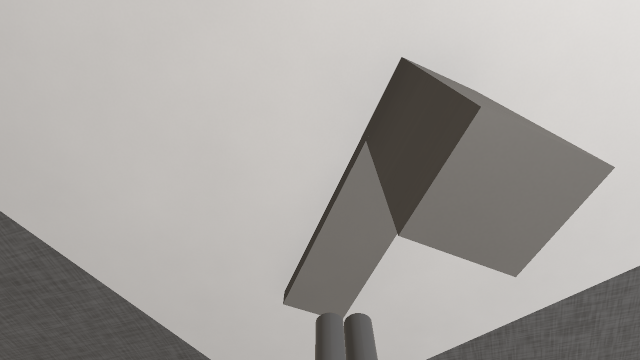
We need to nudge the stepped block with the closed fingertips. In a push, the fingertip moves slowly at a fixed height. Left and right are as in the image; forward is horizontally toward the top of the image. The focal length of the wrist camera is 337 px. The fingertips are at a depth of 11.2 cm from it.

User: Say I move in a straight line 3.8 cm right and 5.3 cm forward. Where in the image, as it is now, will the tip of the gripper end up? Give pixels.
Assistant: [497, 186]

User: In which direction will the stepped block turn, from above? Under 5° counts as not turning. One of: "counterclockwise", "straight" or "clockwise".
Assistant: straight

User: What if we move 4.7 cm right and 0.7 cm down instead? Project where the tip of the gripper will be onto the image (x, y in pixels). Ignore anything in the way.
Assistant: [475, 310]

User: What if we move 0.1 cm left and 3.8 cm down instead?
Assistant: [334, 252]

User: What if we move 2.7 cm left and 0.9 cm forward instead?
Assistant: [258, 308]

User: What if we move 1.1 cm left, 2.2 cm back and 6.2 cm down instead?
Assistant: [313, 255]

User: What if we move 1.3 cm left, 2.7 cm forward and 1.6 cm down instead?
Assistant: [304, 231]

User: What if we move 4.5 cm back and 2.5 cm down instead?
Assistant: [336, 348]
